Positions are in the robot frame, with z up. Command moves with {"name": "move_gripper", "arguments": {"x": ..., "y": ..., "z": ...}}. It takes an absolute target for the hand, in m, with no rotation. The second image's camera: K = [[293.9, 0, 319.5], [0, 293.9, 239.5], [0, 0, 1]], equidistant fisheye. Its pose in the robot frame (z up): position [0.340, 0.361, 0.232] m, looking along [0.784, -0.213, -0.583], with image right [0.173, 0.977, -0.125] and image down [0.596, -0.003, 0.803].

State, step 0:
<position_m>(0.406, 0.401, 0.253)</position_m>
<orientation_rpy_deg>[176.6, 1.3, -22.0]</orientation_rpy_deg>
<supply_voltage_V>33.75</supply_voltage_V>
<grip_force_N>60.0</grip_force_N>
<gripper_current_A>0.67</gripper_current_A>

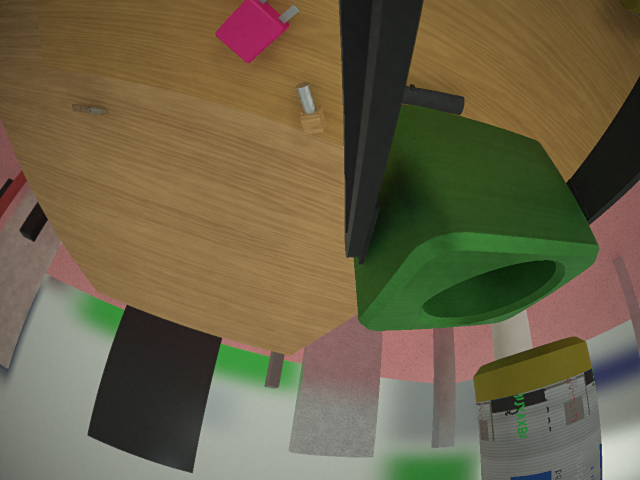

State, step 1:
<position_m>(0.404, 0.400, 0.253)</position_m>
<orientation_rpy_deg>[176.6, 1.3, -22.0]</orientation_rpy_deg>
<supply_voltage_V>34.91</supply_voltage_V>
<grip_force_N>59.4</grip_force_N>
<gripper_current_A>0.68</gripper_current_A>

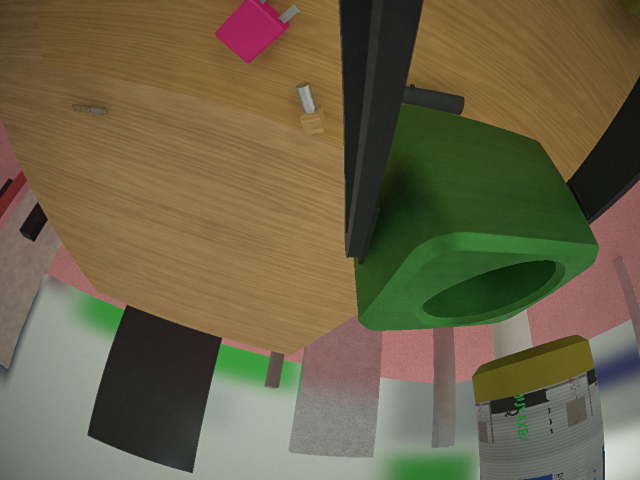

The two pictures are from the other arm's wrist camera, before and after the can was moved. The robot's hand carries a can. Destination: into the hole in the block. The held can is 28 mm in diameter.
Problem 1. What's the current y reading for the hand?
0.400 m

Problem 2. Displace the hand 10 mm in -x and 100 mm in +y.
{"name": "move_gripper", "arguments": {"x": 0.394, "y": 0.500, "z": 0.253}}
